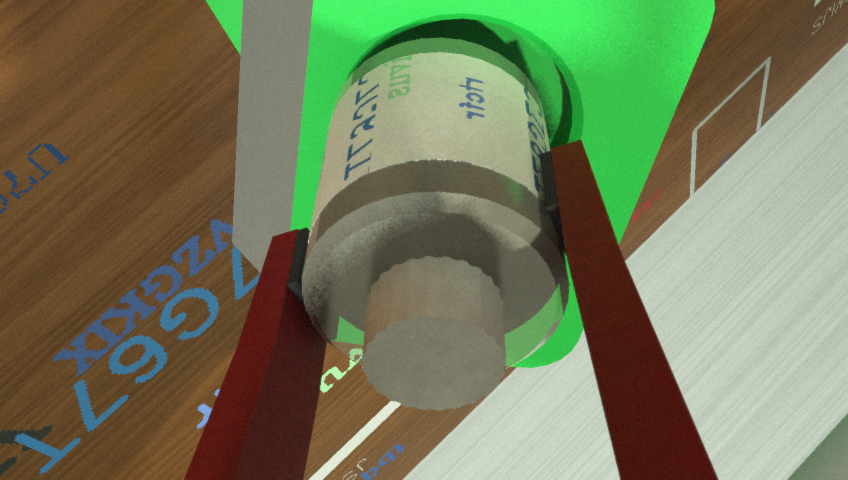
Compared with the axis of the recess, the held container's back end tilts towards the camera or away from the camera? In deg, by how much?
away, 1°
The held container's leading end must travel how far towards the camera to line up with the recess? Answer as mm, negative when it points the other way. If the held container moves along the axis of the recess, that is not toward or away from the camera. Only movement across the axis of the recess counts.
-2.4
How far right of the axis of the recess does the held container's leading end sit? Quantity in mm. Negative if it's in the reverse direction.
-4.2
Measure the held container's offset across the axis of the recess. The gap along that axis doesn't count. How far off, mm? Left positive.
4.2 mm
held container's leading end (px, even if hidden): (437, 128)
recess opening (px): (459, 128)
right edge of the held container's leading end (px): (533, 129)
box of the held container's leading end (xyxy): [342, 42, 533, 202]
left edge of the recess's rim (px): (346, 125)
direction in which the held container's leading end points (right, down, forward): [0.02, -0.66, 0.75]
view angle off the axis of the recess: 33°
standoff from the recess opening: 4.0 mm
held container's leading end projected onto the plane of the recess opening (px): (438, 117)
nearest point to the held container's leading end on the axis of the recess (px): (459, 139)
